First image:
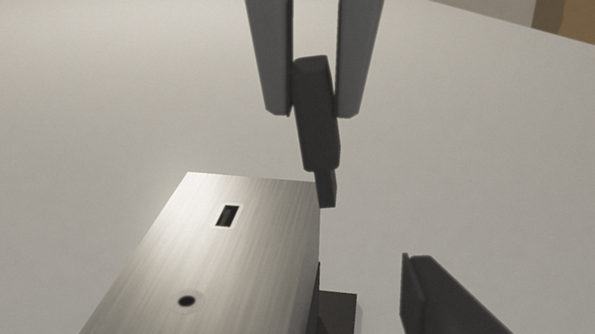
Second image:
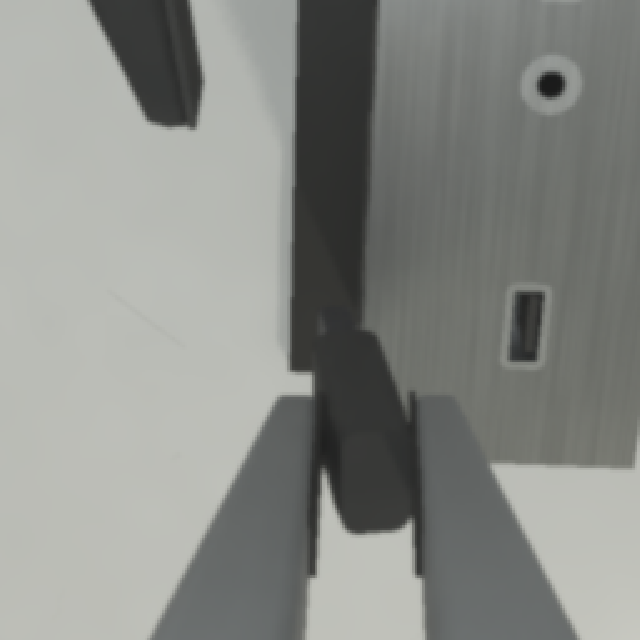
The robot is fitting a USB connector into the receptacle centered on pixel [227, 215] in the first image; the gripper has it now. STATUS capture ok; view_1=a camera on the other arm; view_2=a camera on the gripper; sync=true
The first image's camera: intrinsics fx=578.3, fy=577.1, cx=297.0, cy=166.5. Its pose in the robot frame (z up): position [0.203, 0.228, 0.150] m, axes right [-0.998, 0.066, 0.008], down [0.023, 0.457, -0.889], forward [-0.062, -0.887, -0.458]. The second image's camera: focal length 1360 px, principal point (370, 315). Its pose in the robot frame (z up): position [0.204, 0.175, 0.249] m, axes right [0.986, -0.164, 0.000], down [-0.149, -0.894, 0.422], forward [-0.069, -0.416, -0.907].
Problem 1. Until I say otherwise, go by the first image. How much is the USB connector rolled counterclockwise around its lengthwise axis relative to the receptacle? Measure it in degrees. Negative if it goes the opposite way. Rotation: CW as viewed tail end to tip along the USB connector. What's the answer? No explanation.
3
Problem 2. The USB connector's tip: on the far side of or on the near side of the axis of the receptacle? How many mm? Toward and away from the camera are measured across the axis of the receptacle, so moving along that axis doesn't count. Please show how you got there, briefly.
The first image: tip at (328, 197), receptacle at (227, 215)
The second image: tip at (334, 342), receptacle at (526, 327)
Let g be the gap along the axis, d the offset away from the first image's camera, and s the offset to the right in the first image
s ≈ 28.9 mm
In the first image it looks 3.2 mm out along the axis: 0.85 g + 0.53 d - 0.05 s = 3.2
In the second image it looks -4.3 mm out along the axis: 0.44 g + 0.89 d - 0.11 s = -4.3
Solving: g = 9.0 mm, d = -5.7 mm
=> 5.7 mm to the near side
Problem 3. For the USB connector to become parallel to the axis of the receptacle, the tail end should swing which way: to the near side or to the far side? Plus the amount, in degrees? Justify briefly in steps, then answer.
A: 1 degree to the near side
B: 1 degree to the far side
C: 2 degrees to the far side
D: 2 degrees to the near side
Tip at (328, 197)
30 mm back along its center line: (313, 96)
If it were straight, that would be at (332, 96)
The difference has a component of 1.5 px to the far side
At about 1.39 px/mm, that's 1.5 / 1.39 = 1.1 mm
Its tail end leans asin(1.1 / 30) = 2° that way, so its tip points to the near side
=> D
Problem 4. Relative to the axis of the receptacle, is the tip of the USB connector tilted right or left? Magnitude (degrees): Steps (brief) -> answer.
Tip at (328, 197)
30 mm back along its center line: (313, 96)
If it were straight, that would be at (332, 96)
The difference has a component of 18.2 px left
At about 3.9 px/mm, that's 18.2 / 3.9 = 4.7 mm
Its tail end leans asin(4.7 / 30) = 9° that way, so its tip points right
=> 9 degrees right
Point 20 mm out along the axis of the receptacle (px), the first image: (224, 154)
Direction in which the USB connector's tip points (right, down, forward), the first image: [0.15, 0.89, 0.43]
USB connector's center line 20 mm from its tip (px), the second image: (354, 409)
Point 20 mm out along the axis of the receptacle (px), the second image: (541, 388)
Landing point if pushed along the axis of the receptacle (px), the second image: (335, 316)
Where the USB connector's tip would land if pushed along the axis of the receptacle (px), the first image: (327, 225)
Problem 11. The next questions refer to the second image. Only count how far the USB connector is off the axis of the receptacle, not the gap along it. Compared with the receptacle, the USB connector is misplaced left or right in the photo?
Left
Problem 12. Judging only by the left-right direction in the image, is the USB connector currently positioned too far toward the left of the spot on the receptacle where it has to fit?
Yes
